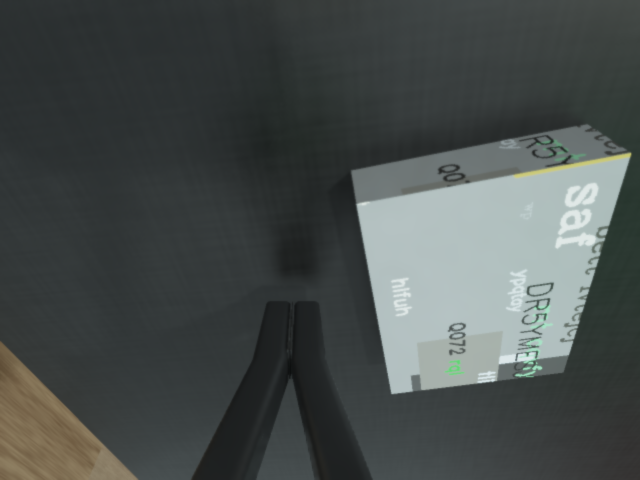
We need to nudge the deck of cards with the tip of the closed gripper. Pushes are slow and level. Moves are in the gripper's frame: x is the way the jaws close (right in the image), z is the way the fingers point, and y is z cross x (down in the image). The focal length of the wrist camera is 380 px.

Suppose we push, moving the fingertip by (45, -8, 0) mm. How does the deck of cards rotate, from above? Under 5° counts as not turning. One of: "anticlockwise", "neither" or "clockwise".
neither

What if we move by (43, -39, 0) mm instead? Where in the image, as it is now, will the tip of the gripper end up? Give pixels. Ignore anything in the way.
(432, 228)

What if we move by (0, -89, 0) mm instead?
(279, 43)

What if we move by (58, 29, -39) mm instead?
(469, 466)

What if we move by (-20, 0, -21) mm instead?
(226, 365)

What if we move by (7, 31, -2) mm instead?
(312, 371)

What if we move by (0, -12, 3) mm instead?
(291, 286)
